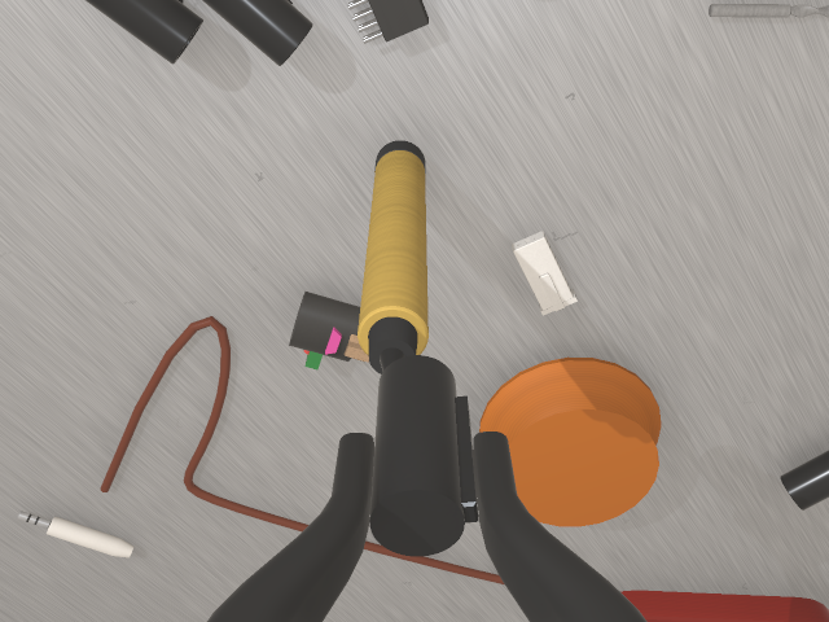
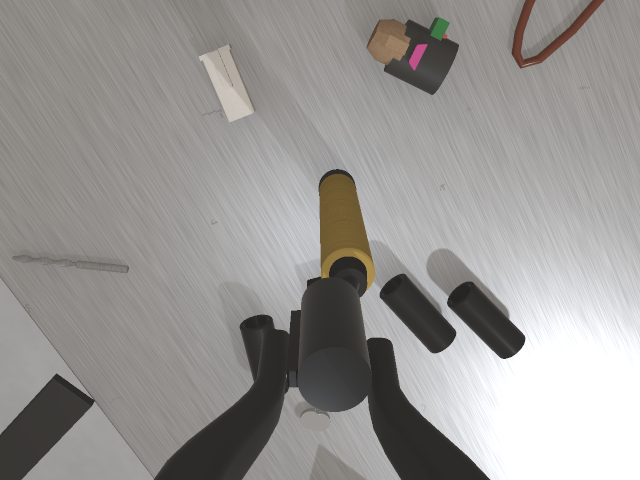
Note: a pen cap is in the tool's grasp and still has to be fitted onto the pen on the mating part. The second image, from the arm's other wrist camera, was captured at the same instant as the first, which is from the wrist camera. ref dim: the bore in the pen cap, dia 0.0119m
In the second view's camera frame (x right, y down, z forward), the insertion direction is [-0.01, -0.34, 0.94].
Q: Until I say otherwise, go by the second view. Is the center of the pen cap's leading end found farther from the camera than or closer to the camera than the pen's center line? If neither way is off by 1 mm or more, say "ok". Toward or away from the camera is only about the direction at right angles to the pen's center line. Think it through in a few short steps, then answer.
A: The second view: leading end at [330, 304], pen at [350, 292]
The first view: leading end at [417, 385], pen at [391, 372]
Let g be the gap along the axis, d the offset away from the second view's camera, and s the offset to the right in the second view
s ≈ -5.6 mm
In the second view it looks 2.4 mm out along the axis: 0.41 g + 0.91 d + 0.04 s = 2.4
In the first view it looks 2.4 mm out along the axis: 0.6 g - 0.77 d + 0.2 s = 2.4
Solving: g = 6.1 mm, d = 0.2 mm
Final answer: ok
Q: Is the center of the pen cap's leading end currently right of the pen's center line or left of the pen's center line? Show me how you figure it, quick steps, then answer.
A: Leading end at [330, 304], pen at [350, 292]
Gap along the axis ≈ 6.0 mm
Pushed straight on, it lands at [330, 294]
Its miss has a component of 20.3 px left
Scale that way ≈ 3.61 px/mm
Offset = 20.3 / 3.61 = 5.6 mm
Final answer: left
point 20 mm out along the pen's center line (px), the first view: [388, 435]
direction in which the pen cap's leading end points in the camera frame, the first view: [0.00, -0.54, 0.84]
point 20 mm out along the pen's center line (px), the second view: [354, 325]
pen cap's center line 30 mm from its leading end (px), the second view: [333, 361]
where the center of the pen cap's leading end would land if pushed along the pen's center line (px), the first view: [417, 368]
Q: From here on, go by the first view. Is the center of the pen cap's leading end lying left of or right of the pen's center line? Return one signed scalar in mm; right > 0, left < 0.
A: 5.5
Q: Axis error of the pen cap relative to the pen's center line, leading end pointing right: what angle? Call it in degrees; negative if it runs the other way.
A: 0
